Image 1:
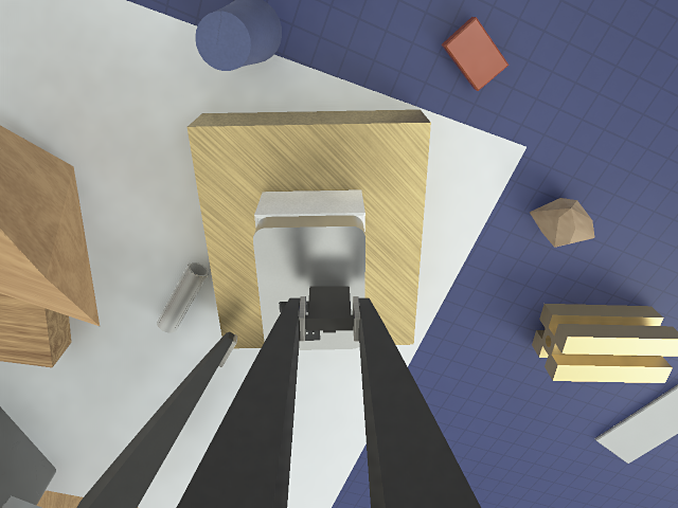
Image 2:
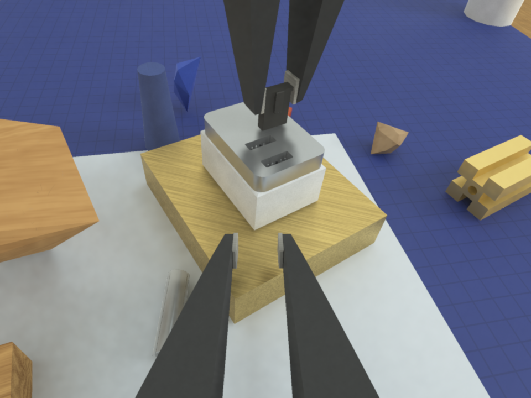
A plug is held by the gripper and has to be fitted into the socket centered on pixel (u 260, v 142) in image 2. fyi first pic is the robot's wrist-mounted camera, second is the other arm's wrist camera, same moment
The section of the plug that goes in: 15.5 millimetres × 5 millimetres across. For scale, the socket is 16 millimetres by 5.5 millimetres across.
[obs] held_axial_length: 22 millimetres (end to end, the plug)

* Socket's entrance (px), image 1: [299, 306]
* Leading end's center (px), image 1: [329, 291]
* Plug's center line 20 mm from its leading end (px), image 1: [329, 322]
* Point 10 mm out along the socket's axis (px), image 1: [297, 321]
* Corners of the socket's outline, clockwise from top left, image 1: [278, 301], [318, 300], [319, 311], [279, 312]
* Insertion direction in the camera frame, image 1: [-0.02, -0.47, 0.88]
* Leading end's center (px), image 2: [272, 124]
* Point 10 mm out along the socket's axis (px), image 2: [262, 126]
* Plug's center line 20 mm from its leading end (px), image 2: [275, 91]
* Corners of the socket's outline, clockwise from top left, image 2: [244, 144], [270, 134], [276, 140], [250, 150]
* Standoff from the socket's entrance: 1.4 mm
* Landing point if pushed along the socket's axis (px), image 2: [272, 127]
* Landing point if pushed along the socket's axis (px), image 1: [329, 289]

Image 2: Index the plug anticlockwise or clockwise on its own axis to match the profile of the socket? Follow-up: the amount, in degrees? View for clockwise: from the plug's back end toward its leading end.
Anticlockwise, 1.5°

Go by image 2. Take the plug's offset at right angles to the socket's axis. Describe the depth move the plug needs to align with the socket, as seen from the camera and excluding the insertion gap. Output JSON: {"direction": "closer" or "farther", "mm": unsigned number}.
{"direction": "closer", "mm": 13.9}

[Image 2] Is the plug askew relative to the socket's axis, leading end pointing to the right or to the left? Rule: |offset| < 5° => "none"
none

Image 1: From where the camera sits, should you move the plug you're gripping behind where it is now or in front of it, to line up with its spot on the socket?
Behind
